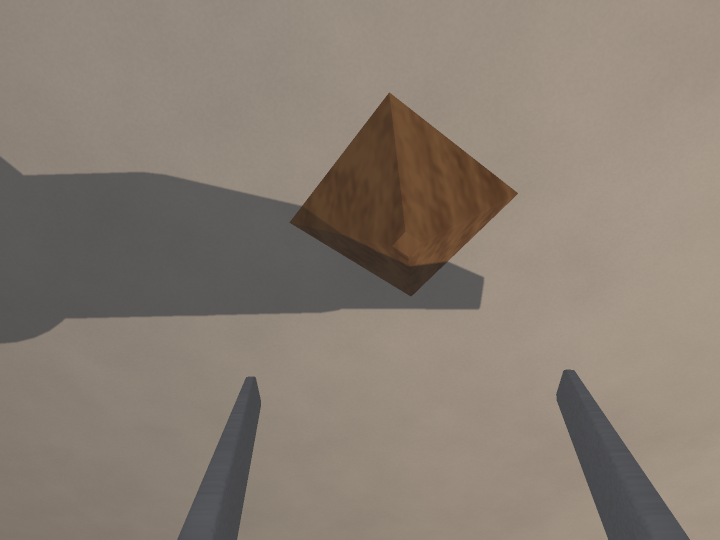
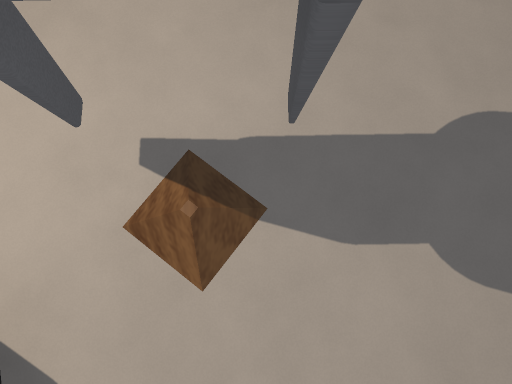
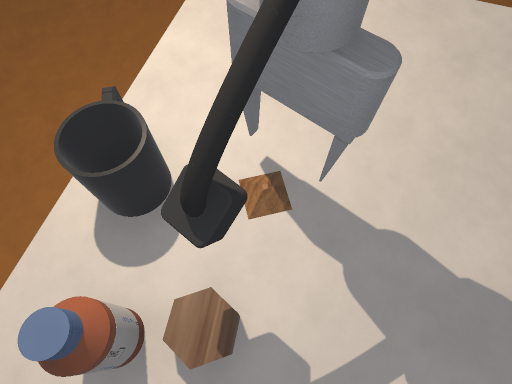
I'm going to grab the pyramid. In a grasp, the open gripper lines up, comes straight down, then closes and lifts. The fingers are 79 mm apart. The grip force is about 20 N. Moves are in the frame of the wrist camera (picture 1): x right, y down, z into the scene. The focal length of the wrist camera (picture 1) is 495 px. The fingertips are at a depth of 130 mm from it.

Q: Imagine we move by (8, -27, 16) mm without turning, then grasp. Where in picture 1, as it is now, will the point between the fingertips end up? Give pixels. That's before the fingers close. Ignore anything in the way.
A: (431, 280)

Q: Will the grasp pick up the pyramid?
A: No.

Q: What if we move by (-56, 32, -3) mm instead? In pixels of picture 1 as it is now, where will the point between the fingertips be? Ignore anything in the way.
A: (189, 514)
